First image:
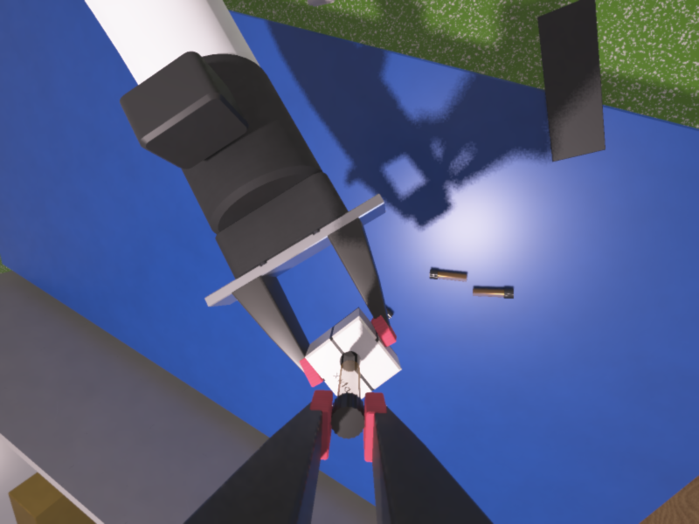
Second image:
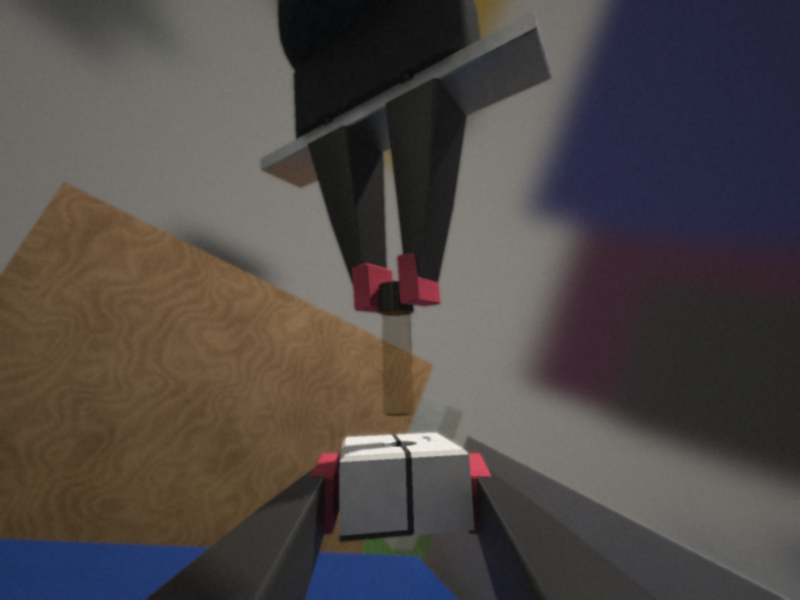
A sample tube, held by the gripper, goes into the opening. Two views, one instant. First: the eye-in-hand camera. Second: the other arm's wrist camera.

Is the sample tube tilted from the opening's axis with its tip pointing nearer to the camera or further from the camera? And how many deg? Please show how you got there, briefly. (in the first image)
Tip at (350, 368)
30 mm back along its center line: (348, 403)
If it were straight, that would be at (349, 402)
The difference has a component of 0.1 px further from the camera
At about 2.47 px/mm, that's 0.1 / 2.47 = 0.0 mm
Its back end leans asin(0.0 / 30) = 0° that way
Answer: 0 degrees

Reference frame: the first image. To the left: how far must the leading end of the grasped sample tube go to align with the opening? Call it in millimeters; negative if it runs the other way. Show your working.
Tip at (350, 368), opening at (350, 361)
Gap along the axis ≈ 8.6 mm
Pushed straight in, it lands at (350, 361)
Its miss has a component of 0.2 px to the right
Scale that way ≈ 1.97 px/mm
Offset = 0.2 / 1.97 = 0.1 mm
Answer: 0.1

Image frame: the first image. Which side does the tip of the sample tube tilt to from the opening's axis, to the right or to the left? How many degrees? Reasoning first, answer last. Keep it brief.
Tip at (350, 368)
30 mm back along its center line: (348, 403)
If it were straight, that would be at (349, 402)
The difference has a component of 0.4 px to the left
At about 2.6 px/mm, that's 0.4 / 2.6 = 0.2 mm
Its back end leans asin(0.2 / 30) = 0° that way
Answer: 0 degrees
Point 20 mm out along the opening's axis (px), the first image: (349, 380)
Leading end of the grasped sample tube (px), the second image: (398, 414)
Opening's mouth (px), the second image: (399, 443)
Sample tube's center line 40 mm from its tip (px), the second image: (395, 292)
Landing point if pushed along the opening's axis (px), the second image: (399, 443)
